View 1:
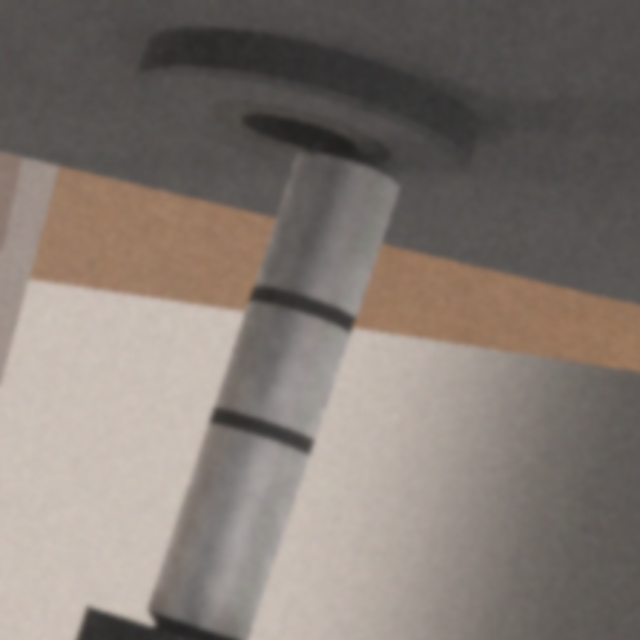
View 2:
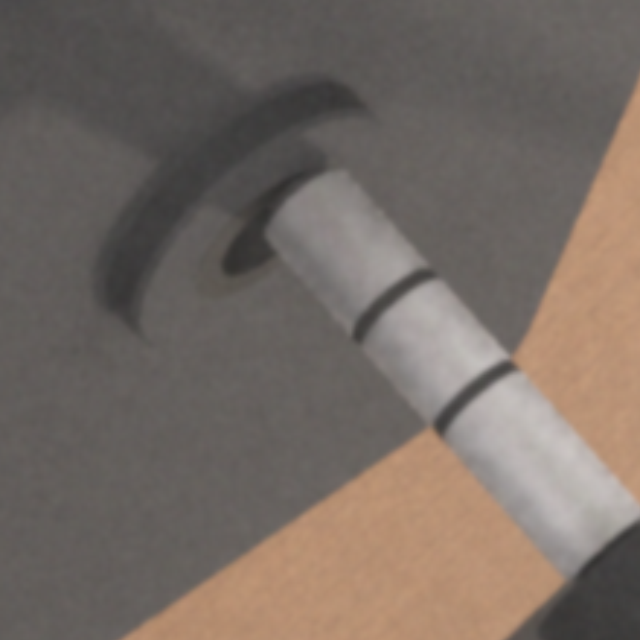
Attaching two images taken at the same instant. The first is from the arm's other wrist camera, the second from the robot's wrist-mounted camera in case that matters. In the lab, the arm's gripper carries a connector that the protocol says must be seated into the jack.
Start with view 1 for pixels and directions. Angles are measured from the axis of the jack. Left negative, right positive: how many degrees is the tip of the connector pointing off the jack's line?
3°
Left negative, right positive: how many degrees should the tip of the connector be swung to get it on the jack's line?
-3°
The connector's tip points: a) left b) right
b
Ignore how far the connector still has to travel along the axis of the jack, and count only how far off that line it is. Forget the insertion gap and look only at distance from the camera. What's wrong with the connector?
Too far from the camera.
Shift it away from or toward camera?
Toward
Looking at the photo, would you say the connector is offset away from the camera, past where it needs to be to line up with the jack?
Yes
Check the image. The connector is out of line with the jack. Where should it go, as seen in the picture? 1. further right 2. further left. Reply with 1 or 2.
2
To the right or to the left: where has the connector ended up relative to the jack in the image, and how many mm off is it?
To the right, 3 mm
